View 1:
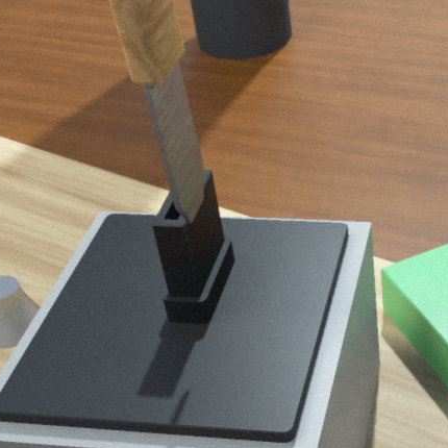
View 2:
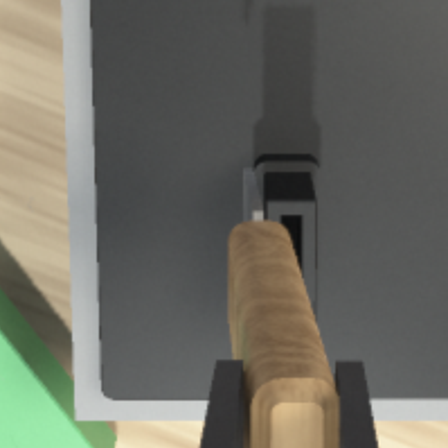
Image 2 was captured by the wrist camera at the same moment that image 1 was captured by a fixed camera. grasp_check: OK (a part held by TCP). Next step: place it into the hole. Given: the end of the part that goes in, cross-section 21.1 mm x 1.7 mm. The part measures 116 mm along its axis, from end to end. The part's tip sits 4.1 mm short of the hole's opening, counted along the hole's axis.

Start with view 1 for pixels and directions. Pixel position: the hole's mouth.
(182, 195)
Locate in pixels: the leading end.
(196, 210)
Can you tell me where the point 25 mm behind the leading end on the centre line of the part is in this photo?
(175, 130)
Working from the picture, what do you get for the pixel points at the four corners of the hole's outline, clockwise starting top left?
(187, 173), (200, 173), (177, 219), (163, 219)
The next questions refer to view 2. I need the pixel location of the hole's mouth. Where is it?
(291, 275)
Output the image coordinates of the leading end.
(246, 215)
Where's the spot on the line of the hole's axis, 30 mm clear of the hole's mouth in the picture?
(296, 324)
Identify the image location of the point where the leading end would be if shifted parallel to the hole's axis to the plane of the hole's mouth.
(246, 210)
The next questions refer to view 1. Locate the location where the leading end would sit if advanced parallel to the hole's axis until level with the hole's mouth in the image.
(198, 222)
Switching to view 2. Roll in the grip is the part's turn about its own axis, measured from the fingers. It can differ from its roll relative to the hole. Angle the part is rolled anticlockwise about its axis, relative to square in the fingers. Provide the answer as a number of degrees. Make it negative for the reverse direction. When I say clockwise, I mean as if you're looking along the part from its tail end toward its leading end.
0
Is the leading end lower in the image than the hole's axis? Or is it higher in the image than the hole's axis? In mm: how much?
Higher, 12.7 mm
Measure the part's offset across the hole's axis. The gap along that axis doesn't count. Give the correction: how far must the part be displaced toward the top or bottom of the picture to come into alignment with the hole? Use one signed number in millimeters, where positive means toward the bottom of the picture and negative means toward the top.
+12.7 mm
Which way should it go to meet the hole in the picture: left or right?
Right
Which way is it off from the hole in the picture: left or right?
Left
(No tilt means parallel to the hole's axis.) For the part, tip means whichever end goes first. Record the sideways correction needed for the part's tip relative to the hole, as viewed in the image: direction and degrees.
Right, 3°
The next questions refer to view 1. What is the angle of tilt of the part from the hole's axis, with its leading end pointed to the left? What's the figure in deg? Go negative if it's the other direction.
-2
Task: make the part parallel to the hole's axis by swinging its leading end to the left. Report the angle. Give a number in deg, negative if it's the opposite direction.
2
